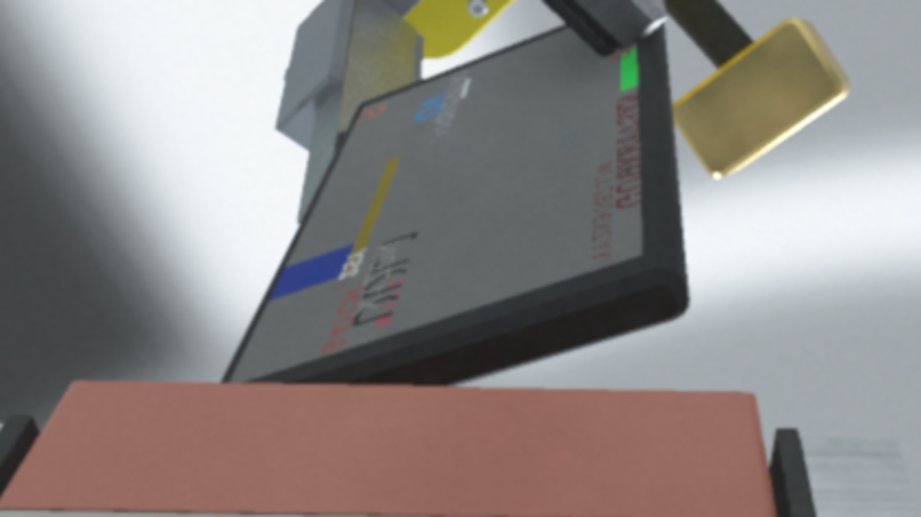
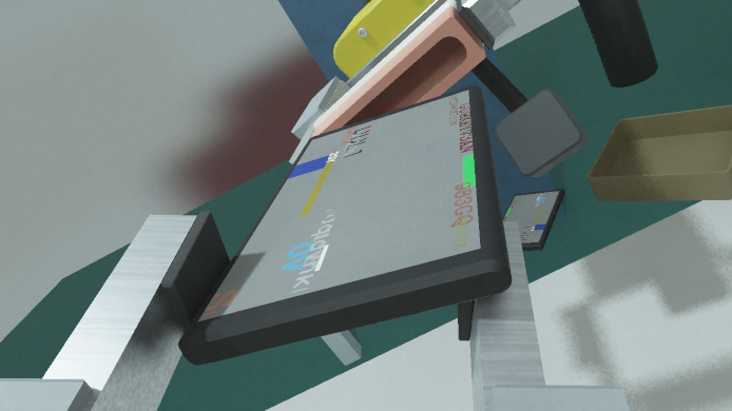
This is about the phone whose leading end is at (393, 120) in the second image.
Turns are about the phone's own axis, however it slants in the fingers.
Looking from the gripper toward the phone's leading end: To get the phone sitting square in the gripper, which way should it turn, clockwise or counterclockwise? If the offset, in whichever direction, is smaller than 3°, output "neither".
Clockwise
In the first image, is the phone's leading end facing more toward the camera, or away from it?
Toward
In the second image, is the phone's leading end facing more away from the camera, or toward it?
Away
